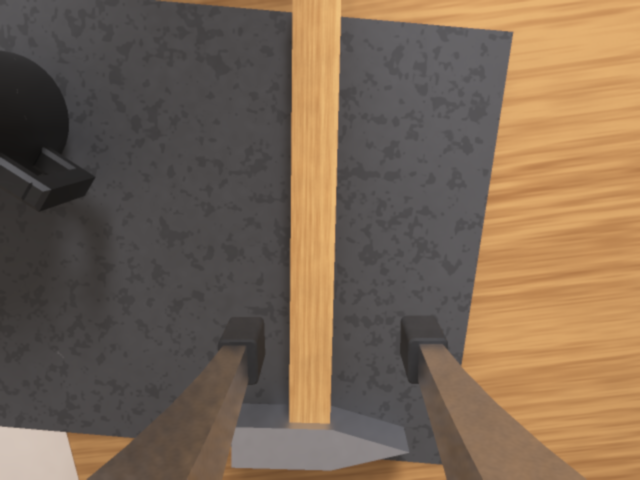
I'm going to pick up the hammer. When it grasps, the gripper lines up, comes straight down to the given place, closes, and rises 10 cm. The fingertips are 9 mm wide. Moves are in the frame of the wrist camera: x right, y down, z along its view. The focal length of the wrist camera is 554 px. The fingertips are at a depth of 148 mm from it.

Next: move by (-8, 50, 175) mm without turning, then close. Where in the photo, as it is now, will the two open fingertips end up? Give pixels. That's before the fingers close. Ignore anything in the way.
(281, 371) and (342, 370)

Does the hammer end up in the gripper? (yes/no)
yes
